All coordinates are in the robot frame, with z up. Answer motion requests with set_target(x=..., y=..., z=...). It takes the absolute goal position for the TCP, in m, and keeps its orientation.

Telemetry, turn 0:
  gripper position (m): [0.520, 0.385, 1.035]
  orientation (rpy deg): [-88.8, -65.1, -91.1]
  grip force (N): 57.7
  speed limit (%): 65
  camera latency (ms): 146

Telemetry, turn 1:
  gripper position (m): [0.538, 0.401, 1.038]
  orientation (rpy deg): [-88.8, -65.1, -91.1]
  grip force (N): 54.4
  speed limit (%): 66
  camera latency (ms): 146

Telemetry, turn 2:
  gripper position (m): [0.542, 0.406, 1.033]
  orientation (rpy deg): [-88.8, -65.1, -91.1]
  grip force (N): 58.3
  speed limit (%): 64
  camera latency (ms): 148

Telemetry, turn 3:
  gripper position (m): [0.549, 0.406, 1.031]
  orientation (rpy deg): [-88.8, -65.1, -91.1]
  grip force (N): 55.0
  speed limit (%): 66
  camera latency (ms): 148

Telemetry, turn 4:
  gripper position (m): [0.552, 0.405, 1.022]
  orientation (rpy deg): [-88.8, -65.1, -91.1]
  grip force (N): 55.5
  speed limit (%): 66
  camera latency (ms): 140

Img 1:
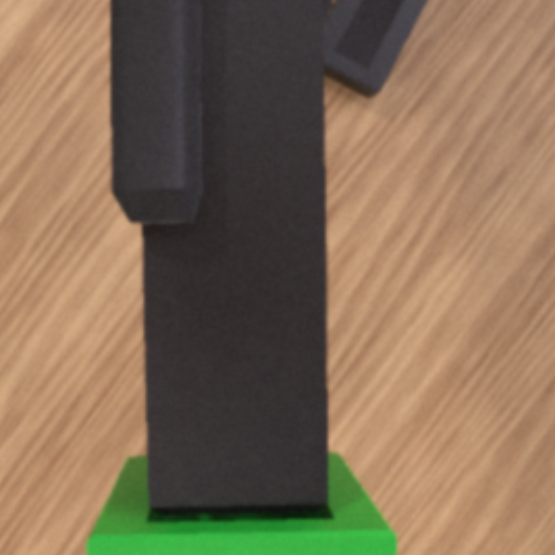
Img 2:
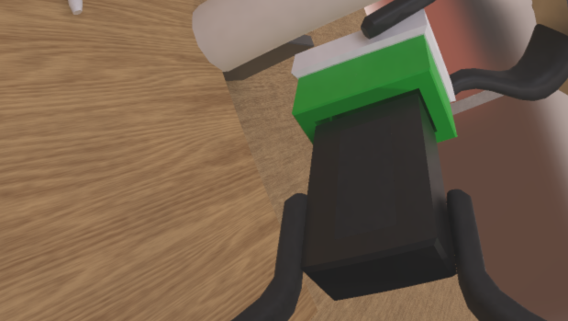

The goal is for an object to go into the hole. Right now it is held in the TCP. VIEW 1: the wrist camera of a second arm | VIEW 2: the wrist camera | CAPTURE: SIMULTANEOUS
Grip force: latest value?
55.5 N

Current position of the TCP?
[0.552, 0.405, 1.022]
